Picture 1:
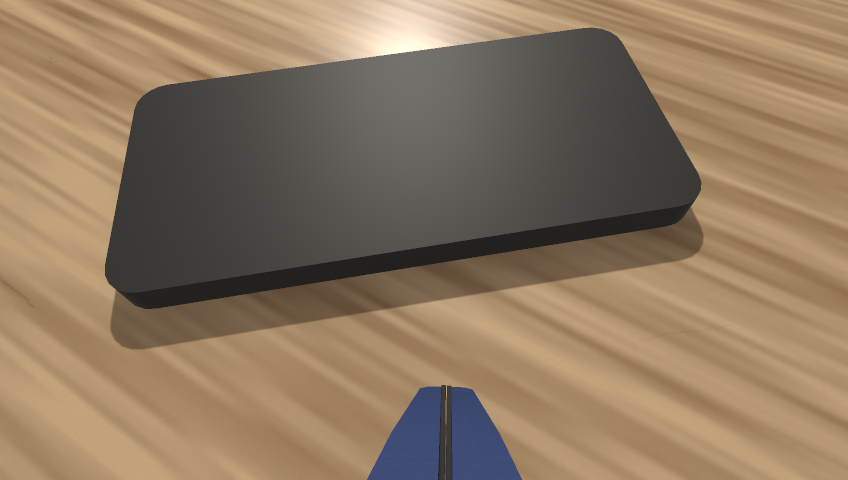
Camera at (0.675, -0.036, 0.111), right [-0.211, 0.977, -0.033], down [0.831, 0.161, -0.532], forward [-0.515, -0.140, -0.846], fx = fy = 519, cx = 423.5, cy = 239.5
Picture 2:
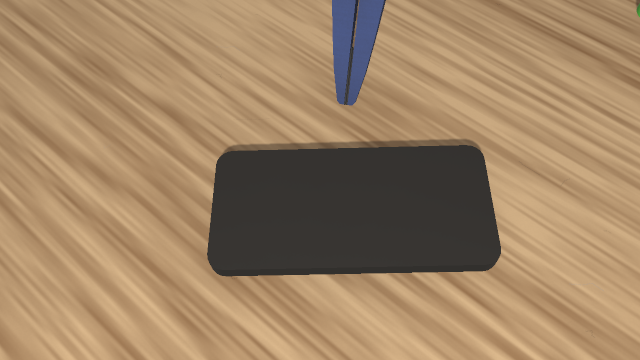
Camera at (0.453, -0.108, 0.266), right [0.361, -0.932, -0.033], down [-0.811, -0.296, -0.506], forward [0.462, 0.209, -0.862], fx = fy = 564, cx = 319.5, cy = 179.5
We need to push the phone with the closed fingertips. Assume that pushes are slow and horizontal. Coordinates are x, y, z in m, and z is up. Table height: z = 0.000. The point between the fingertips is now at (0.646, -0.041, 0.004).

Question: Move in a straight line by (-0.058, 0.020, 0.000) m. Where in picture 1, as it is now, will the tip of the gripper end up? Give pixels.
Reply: (566, 187)

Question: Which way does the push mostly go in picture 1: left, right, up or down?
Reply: up

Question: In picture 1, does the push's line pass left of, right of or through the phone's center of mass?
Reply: Right of it

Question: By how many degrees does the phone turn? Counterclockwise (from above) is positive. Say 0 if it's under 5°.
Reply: 11

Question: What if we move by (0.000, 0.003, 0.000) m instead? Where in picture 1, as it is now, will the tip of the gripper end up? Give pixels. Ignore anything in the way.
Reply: (462, 398)
